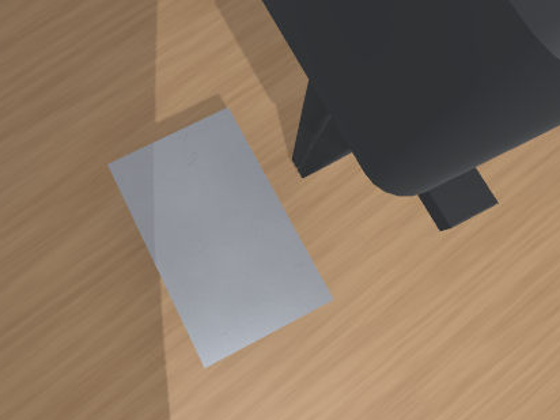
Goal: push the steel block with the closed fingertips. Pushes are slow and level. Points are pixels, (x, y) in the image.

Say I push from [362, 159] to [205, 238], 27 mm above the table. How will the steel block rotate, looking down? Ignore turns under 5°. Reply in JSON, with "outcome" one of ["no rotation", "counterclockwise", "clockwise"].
{"outcome": "no rotation"}
